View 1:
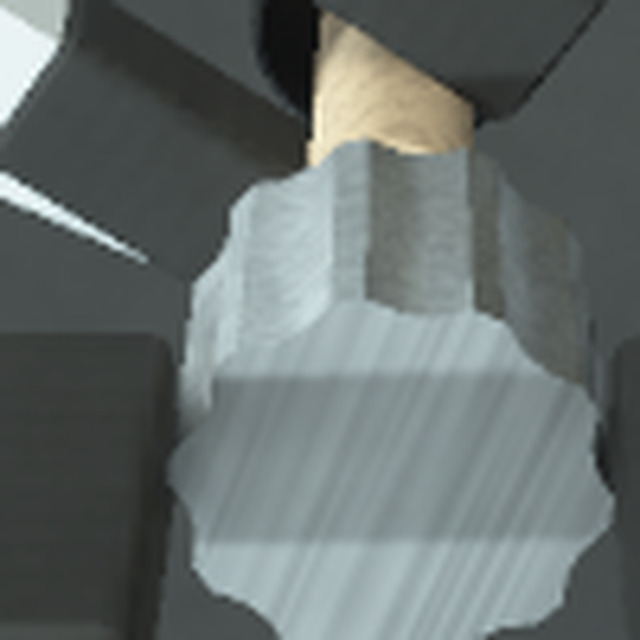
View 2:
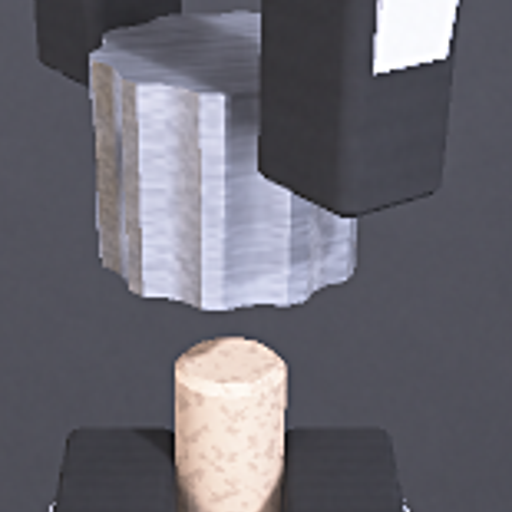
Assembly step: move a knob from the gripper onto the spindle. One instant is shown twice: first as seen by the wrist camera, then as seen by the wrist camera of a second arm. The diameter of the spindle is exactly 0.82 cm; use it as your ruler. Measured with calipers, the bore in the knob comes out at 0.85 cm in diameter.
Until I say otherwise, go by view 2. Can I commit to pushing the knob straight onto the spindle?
Yes. It's lined up and straight, so push it straight on.
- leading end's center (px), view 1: (393, 316)
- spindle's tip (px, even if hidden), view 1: (391, 227)
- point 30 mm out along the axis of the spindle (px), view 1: (388, 605)
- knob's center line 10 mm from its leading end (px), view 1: (392, 438)
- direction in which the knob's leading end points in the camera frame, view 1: [0.01, -0.53, 0.85]
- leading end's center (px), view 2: (229, 251)
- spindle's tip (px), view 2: (230, 360)
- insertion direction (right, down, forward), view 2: [-0.01, 0.83, 0.55]
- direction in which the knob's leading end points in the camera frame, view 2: [-0.01, 0.83, 0.55]
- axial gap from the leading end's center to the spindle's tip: 8.6 mm
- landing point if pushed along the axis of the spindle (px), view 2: (228, 360)
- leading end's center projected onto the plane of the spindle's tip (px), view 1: (394, 225)
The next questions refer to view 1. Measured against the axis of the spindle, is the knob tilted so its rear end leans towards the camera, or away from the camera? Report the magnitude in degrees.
0°
